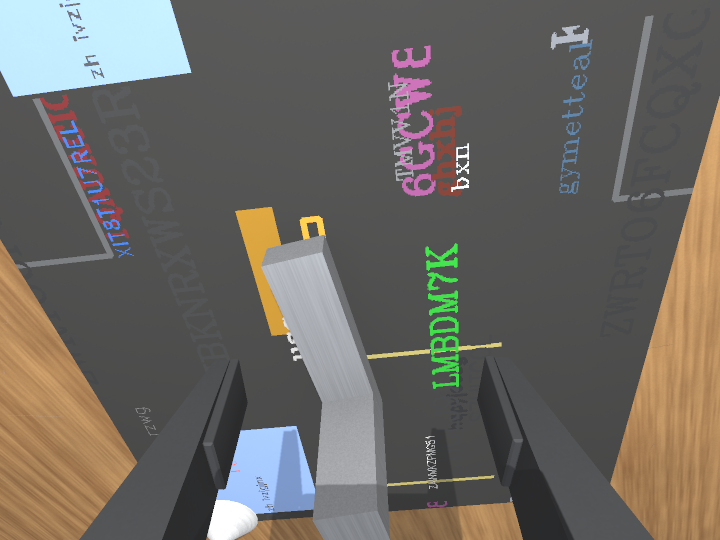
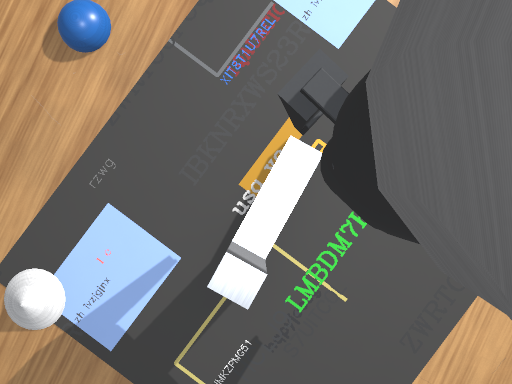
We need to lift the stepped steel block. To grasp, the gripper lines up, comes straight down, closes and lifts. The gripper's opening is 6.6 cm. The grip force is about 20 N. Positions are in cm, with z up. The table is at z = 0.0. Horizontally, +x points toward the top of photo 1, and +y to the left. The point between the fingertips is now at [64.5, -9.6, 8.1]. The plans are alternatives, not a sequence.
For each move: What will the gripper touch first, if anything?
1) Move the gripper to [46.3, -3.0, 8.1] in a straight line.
Nothing
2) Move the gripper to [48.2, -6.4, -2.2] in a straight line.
The stepped steel block
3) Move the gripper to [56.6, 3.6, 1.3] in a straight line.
Nothing
